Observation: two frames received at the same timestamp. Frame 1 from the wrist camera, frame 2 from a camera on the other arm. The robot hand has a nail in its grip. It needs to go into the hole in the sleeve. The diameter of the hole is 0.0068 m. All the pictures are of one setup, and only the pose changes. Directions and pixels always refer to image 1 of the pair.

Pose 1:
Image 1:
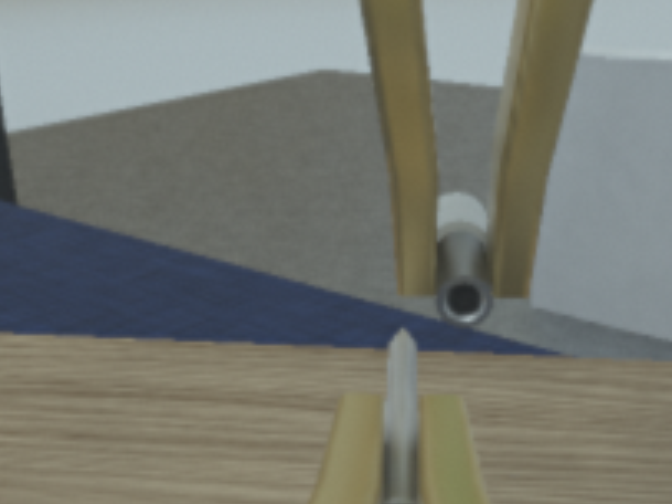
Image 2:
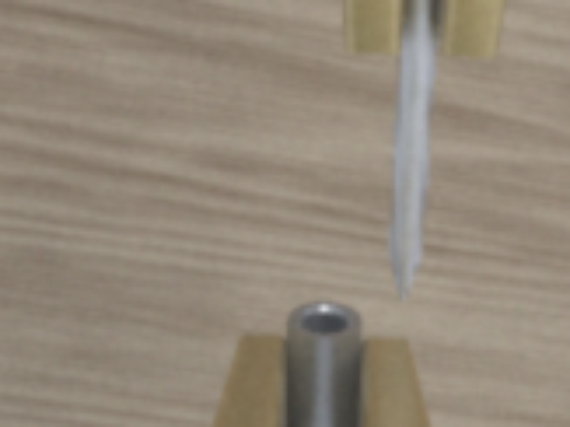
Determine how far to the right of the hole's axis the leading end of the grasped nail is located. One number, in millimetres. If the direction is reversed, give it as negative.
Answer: -12
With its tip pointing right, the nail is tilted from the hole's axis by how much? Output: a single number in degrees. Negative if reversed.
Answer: 0.0
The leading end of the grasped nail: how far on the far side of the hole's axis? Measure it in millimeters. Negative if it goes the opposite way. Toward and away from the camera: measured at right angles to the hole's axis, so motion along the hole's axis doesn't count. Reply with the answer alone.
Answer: 5
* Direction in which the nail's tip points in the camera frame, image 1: [0.01, -0.42, 0.91]

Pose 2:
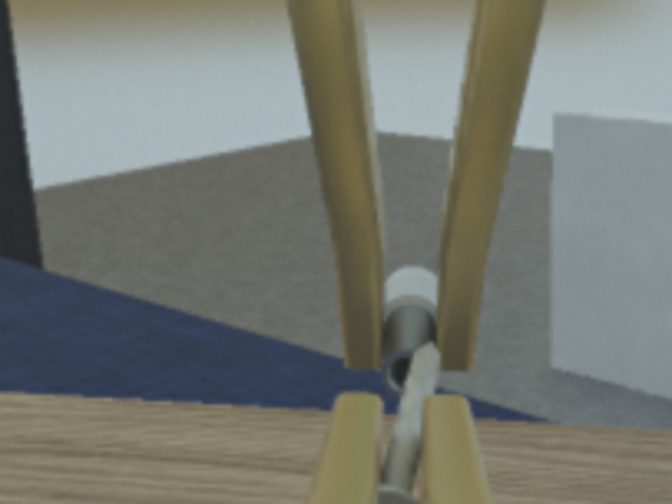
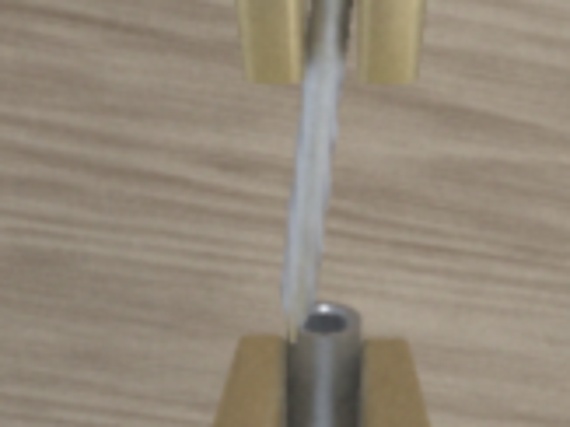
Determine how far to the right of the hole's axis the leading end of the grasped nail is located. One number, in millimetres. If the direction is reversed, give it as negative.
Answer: 4
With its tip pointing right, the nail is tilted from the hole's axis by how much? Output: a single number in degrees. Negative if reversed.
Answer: 5.0
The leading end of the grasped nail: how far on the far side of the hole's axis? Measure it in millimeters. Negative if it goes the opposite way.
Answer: -7
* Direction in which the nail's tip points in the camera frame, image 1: [0.12, -0.35, 0.93]

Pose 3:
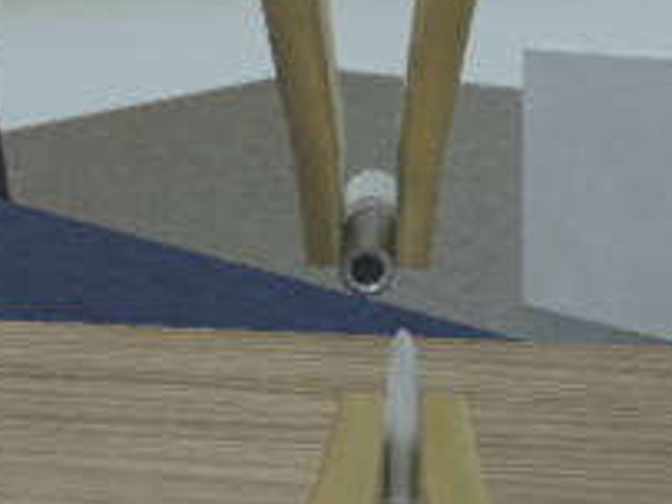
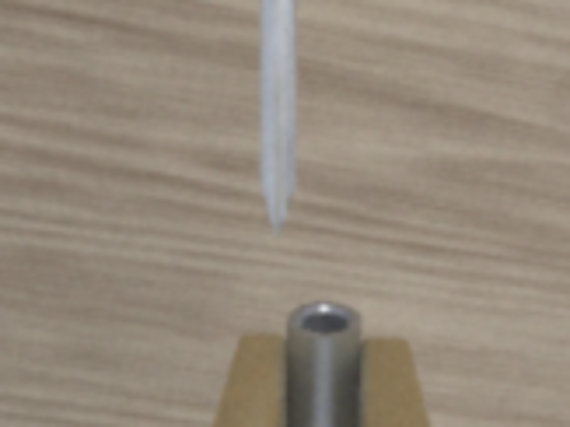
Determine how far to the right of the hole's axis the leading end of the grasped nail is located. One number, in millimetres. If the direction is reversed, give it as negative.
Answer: 8
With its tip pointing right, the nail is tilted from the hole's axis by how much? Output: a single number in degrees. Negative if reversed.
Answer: 0.0
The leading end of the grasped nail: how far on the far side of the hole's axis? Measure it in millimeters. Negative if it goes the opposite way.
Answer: 8
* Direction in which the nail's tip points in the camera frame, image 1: [0.01, -0.42, 0.91]

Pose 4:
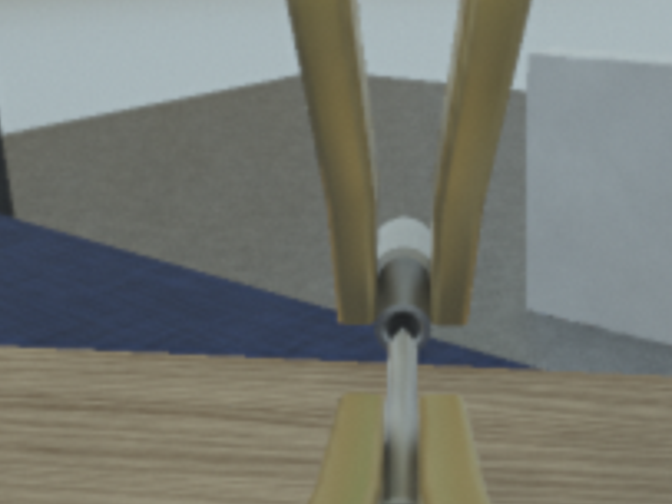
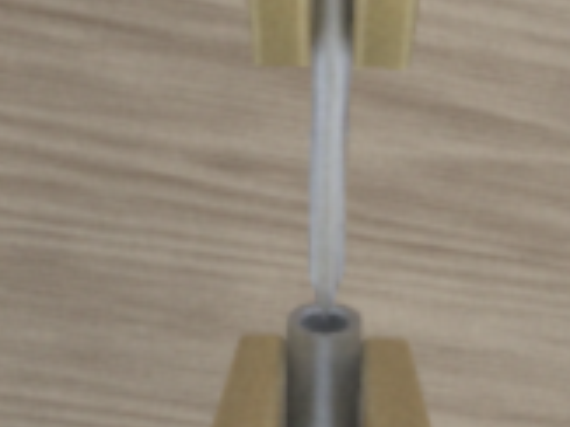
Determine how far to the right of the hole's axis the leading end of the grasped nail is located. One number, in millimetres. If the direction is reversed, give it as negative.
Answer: 0
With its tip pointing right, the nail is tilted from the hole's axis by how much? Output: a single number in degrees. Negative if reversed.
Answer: 0.0
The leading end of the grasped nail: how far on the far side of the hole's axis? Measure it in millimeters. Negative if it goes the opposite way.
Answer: 0
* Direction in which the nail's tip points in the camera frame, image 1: [0.01, -0.42, 0.91]
